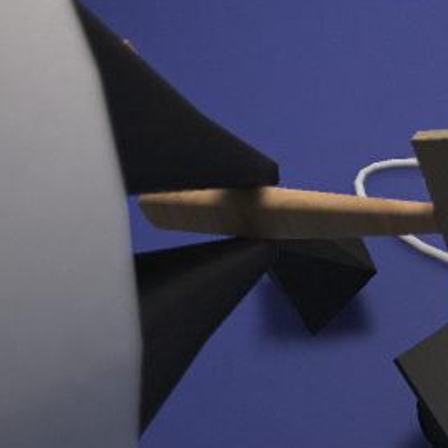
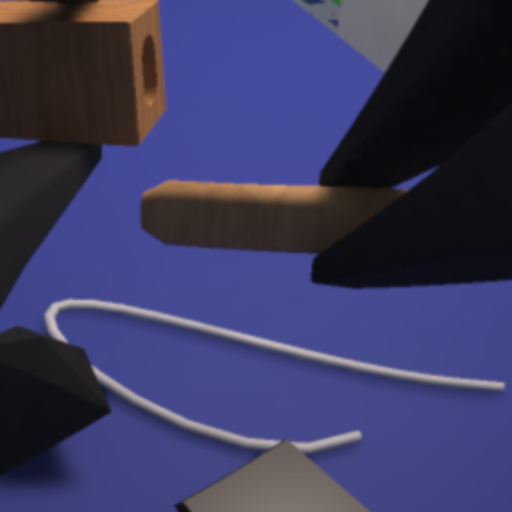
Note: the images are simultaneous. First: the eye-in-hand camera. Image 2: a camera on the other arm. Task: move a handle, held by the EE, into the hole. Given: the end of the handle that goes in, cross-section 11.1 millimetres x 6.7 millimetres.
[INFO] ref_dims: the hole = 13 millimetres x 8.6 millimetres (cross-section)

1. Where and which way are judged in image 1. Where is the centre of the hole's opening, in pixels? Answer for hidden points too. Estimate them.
[132, 99]
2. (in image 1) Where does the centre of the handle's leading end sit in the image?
[147, 206]
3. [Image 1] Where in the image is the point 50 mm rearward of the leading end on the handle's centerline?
[305, 214]
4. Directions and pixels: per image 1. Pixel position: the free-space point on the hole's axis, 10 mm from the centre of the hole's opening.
[156, 95]
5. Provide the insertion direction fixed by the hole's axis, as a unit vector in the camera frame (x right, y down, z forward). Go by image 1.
[-0.68, 0.05, 0.73]
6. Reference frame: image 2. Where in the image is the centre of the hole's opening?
[149, 69]
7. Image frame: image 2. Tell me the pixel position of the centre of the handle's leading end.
[144, 211]
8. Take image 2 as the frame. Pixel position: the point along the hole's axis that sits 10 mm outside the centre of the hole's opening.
[203, 70]
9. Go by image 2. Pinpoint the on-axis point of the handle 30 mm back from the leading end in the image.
[322, 220]
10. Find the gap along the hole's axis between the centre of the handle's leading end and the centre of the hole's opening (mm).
2.4 mm
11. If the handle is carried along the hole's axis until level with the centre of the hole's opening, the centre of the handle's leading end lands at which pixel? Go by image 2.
[130, 210]
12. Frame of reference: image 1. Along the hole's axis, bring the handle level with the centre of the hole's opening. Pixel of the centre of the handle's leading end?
[142, 206]
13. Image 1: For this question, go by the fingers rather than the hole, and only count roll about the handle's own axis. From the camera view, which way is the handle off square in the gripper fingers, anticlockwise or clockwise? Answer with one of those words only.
anticlockwise
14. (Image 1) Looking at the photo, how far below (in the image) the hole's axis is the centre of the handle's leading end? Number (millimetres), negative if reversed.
+25.7
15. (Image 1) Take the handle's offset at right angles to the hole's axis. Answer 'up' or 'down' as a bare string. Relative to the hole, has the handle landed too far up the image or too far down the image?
down
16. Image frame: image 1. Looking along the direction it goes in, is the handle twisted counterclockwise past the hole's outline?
No.
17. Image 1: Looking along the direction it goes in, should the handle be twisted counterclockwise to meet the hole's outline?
Yes.
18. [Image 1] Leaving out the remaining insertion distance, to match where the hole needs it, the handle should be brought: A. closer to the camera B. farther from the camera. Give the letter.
A
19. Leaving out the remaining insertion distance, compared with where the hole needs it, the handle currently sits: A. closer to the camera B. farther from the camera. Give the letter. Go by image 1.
B
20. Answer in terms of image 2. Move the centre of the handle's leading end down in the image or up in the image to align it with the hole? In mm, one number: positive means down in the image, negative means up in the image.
-24.8
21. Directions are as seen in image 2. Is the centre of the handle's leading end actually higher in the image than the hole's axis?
no
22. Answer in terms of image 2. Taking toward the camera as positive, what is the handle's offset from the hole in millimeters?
6.7 mm
